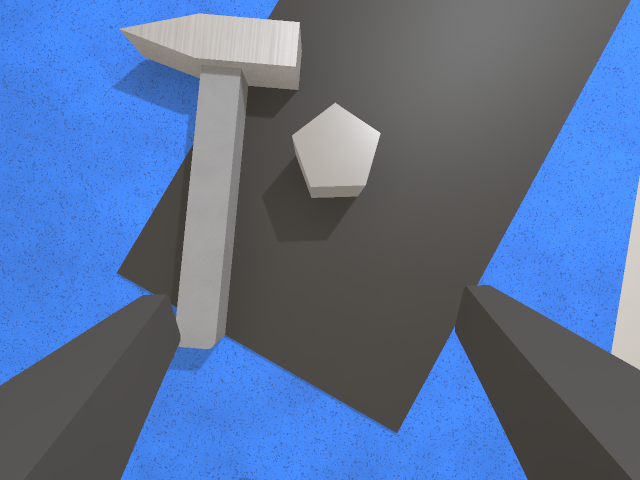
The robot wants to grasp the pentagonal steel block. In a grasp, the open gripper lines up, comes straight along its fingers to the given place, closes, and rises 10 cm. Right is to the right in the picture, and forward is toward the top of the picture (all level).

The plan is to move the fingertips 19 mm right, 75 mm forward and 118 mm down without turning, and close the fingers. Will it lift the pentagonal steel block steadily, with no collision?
Yes.

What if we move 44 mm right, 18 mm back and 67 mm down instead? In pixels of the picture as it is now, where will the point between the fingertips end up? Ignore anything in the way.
[405, 323]

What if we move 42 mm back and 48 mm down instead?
[317, 387]

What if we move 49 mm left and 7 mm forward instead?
[151, 288]

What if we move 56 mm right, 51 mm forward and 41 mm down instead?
[447, 175]
